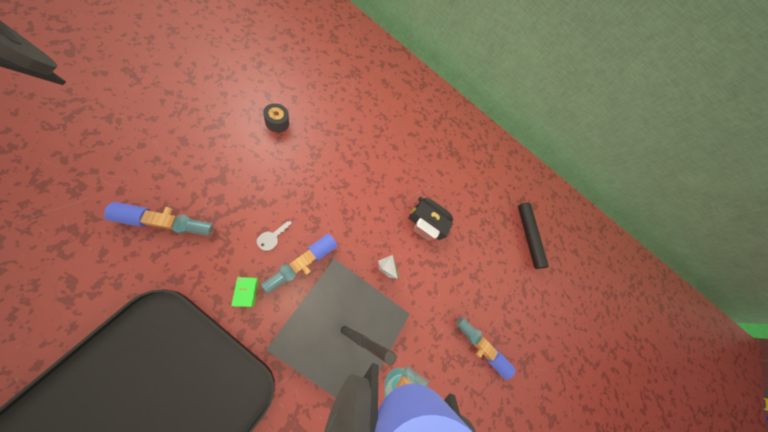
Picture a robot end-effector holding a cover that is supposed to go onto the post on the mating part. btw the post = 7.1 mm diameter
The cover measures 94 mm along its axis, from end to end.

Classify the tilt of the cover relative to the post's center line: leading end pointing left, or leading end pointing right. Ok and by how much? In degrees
right, 17°
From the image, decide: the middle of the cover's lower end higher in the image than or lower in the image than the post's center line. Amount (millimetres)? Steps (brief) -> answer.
Leading end at (400, 385), post at (390, 358)
Gap along the axis ≈ 23.1 mm
Pushed straight on, it lands at (385, 373)
Its miss has a component of 14.9 px down in the image
Scale that way ≈ 2.02 px/mm
Offset = 14.9 / 2.02 = 7.4 mm
So: lower, 7.4 mm
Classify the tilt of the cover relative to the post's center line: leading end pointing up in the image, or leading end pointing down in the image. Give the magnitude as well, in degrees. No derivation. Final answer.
down, 6°
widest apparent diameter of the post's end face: 11 px
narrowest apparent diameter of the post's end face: 10 px
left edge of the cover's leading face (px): (384, 386)
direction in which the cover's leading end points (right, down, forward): [0.00, 0.41, 0.91]
